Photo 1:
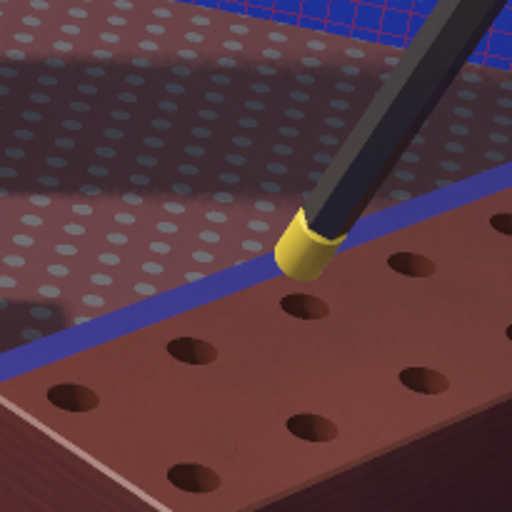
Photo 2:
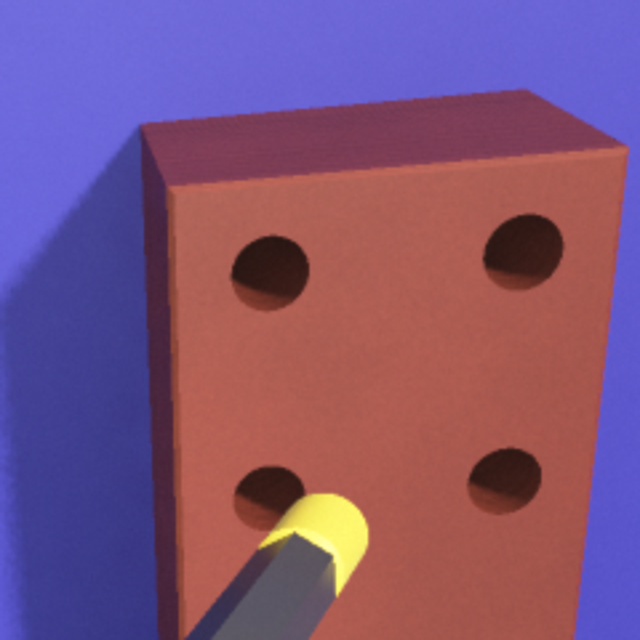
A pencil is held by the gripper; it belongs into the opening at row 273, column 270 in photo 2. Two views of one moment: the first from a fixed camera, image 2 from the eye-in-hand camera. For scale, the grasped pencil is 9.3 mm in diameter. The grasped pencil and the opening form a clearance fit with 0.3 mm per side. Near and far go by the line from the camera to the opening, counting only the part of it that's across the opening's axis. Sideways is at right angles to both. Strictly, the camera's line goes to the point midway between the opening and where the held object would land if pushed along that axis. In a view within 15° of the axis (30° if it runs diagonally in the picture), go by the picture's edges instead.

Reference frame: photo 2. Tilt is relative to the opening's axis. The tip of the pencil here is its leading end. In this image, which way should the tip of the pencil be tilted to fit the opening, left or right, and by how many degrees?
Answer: Left, 20 degrees
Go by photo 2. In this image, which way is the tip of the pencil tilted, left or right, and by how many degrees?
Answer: Right, 20 degrees
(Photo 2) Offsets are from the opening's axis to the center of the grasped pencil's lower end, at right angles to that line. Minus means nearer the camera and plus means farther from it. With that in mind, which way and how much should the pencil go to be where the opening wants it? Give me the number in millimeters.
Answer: -16.2 mm
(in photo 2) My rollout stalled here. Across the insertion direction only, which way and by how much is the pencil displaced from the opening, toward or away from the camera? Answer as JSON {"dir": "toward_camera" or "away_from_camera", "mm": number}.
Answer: {"dir": "away_from_camera", "mm": 16.2}
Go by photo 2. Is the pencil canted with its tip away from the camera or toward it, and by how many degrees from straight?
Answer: Tip away from the camera, 15°
